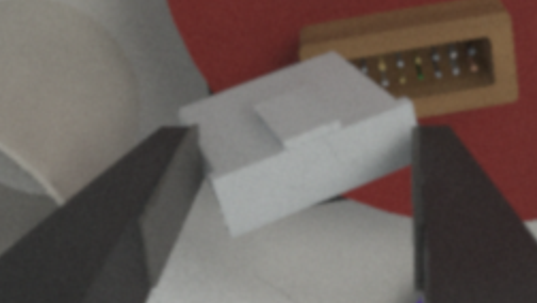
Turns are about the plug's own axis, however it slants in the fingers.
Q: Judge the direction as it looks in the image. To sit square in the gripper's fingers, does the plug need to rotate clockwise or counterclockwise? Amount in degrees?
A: 12° clockwise

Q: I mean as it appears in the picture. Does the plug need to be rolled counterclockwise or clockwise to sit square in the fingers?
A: clockwise
